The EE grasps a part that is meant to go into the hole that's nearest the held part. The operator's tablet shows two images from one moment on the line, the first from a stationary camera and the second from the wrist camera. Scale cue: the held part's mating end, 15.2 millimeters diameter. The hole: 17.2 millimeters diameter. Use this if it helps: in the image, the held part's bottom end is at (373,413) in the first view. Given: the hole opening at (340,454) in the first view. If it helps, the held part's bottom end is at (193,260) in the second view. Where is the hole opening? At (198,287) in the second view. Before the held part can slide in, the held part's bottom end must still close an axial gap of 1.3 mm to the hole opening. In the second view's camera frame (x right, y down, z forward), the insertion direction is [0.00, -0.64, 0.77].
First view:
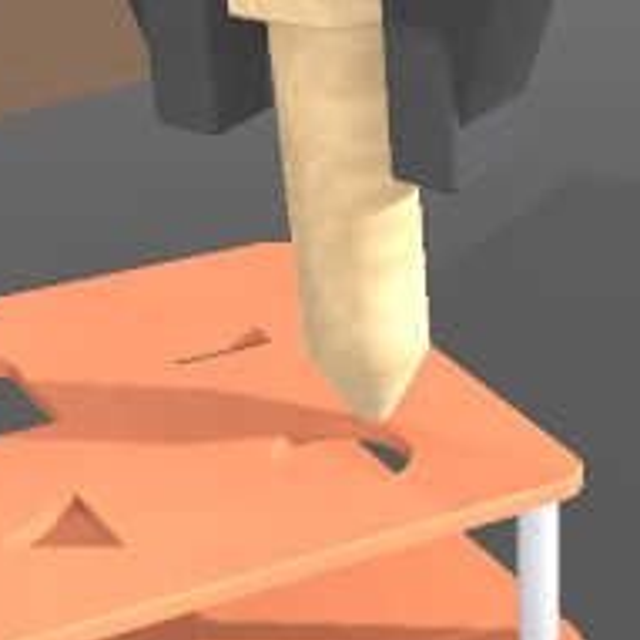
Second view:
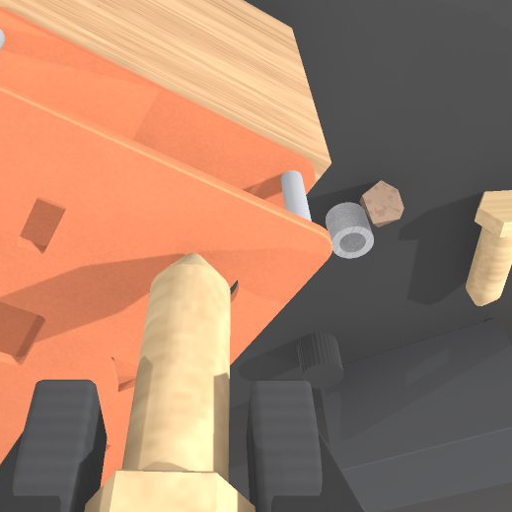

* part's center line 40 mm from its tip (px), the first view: (343,89)
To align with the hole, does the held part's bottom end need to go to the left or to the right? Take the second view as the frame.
right
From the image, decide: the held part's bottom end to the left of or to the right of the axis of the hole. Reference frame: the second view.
left
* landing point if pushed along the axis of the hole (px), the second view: (193,256)
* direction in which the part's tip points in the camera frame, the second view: [0.04, -0.64, 0.77]
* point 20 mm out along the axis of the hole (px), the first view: (329,299)
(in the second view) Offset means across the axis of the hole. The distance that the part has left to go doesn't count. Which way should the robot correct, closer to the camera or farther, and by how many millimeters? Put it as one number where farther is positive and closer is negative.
+8.8 mm
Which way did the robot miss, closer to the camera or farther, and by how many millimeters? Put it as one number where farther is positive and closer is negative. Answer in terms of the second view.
-8.8 mm
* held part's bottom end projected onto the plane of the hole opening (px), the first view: (374,423)
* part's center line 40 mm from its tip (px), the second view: (177,442)
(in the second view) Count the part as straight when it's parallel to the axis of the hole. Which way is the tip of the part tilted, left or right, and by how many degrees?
Right, 2 degrees
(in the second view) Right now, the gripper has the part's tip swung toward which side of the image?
Right
